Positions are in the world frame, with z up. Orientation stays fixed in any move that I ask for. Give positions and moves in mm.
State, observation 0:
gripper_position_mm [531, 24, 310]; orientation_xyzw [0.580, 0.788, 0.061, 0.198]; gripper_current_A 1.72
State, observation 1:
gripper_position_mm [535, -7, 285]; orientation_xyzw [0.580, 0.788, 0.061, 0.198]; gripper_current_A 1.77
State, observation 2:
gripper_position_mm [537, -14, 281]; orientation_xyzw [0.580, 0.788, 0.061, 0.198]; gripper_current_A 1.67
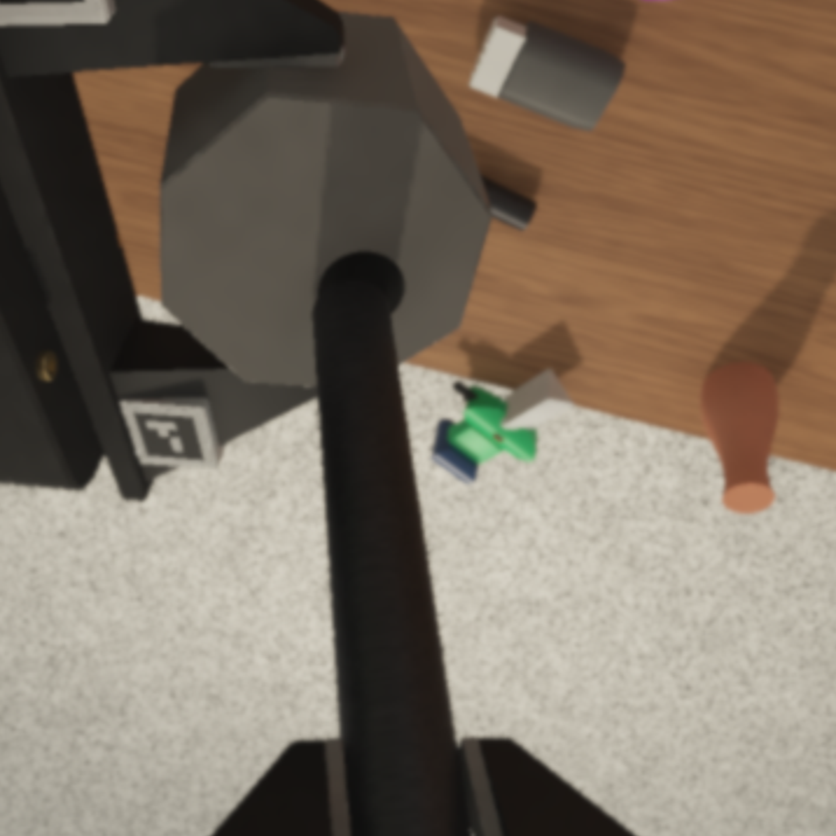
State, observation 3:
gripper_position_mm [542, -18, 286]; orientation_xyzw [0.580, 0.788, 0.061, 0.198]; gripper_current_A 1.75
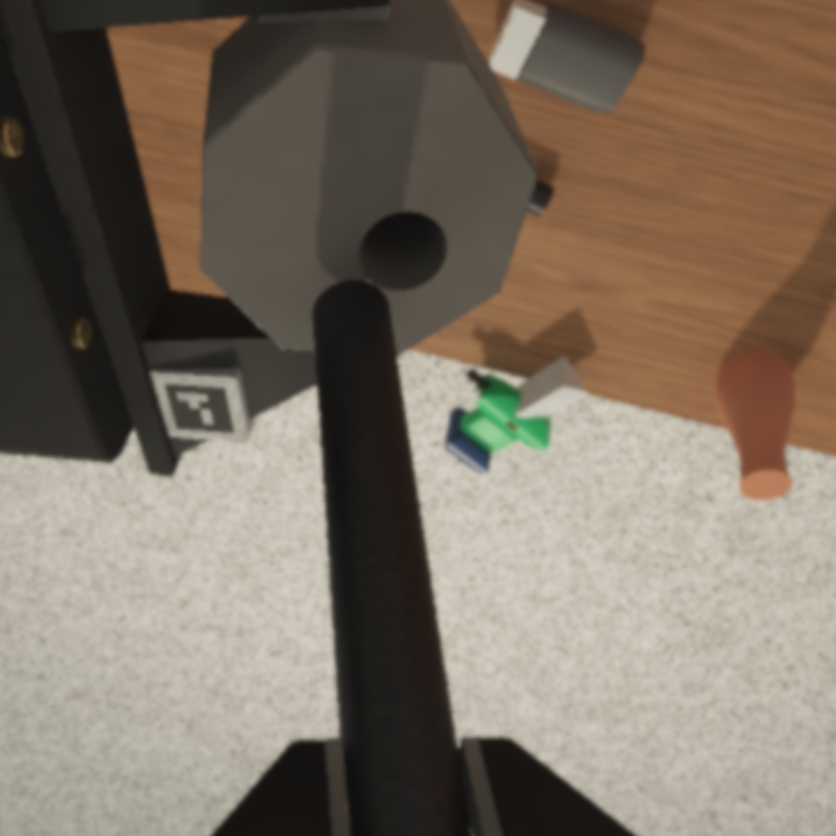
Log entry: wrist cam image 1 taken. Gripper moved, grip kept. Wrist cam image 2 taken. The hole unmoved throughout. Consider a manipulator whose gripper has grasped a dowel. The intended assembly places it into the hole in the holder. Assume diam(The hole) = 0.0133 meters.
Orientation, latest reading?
[0.580, 0.788, 0.061, 0.198]

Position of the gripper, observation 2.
[537, -14, 281]

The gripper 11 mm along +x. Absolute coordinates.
[553, -18, 286]
